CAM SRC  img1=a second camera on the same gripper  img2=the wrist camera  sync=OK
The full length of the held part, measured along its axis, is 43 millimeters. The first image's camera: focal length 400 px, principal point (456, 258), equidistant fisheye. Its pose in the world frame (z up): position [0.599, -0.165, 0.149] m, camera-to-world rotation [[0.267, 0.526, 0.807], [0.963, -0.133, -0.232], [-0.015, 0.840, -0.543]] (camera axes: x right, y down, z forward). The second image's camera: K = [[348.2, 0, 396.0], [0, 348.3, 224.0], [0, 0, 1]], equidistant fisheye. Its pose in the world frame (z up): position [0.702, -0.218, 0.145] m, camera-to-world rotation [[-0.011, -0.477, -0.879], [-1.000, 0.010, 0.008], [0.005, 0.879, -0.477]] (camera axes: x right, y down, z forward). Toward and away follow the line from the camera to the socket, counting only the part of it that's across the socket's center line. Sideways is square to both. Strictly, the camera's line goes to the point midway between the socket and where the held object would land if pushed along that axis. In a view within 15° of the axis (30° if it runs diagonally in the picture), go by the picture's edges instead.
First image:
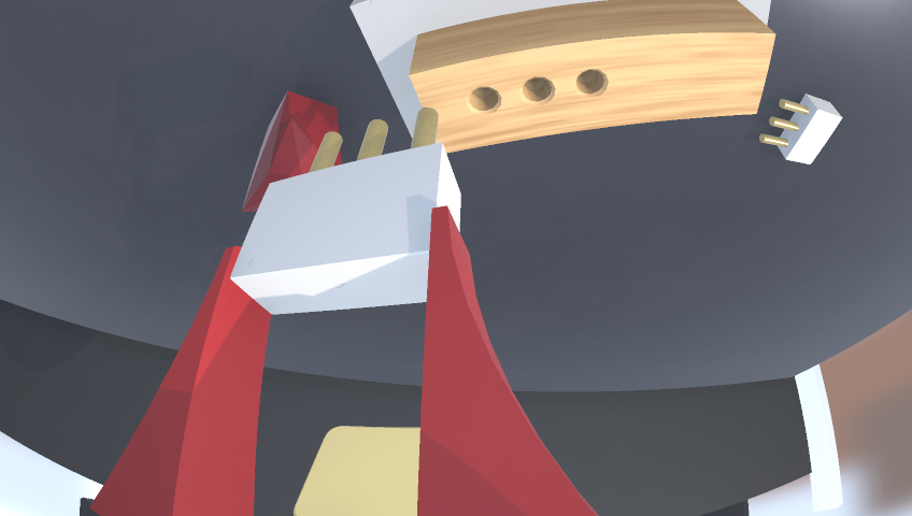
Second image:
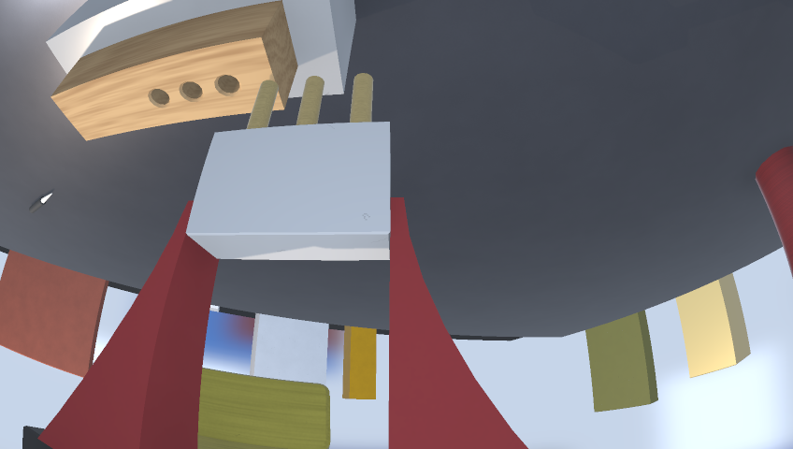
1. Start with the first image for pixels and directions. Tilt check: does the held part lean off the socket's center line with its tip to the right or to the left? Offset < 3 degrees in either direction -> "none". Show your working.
Tip at (378, 127)
30 mm back along its center line: (350, 226)
If it were straight, that would be at (355, 231)
The difference has a component of 3.6 px to the left
At about 5.31 px/mm, that's 3.6 / 5.31 = 0.7 mm
Its tail end leans asin(0.7 / 30) = 1° that way, so its tip points to the right
So: none
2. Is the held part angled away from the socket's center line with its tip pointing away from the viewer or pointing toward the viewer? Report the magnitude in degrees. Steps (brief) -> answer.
Tip at (378, 127)
30 mm back along its center line: (350, 226)
If it were straight, that would be at (355, 231)
The difference has a component of 5.4 px toward the viewer
At about 3.48 px/mm, that's 5.4 / 3.48 = 1.6 mm
Its tail end leans asin(1.6 / 30) = 3° that way, so its tip points away from the viewer
So: away, 3 degrees
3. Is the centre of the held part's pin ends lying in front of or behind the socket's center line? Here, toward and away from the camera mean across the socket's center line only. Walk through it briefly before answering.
The first image: tip at (378, 127), socket at (537, 91)
The second image: tip at (315, 82), socket at (191, 91)
Let g be the gap along the axis, d the offset away from the first image's camera, and s the offset to the right in the first image
s ≈ -35.3 mm
In the first image it looks -1.3 mm out along the axis: 0.56 g + 0.77 d + 0.29 s = -1.3
In the second image it looks -16.4 mm out along the axis: 0.74 g - 0.58 d + 0.34 s = -16.4
Solving: g = 2.0 mm, d = 10.1 mm
So: behind
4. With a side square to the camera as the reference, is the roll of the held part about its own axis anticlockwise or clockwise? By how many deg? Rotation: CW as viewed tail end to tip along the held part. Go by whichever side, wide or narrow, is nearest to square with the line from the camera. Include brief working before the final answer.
Across its tip, its midline runs from (325, 141) to (437, 114)
Square to the camera, that would run from (319, 111) to (436, 144)
So it's rolled about 36° anticlockwise
So: anticlockwise, 36 degrees
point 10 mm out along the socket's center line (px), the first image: (543, 118)
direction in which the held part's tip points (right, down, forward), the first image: [0.04, -0.81, 0.59]
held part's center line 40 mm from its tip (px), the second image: (290, 231)
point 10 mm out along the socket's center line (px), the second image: (178, 117)
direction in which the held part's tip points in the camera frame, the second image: [-0.01, -0.90, 0.43]
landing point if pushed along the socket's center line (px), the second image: (316, 77)
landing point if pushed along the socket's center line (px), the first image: (379, 122)
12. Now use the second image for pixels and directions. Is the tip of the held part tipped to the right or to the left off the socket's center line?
left
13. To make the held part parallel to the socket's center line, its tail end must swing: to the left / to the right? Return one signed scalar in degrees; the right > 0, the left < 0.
-2
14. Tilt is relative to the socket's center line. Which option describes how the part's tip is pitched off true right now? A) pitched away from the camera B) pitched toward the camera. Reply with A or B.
B
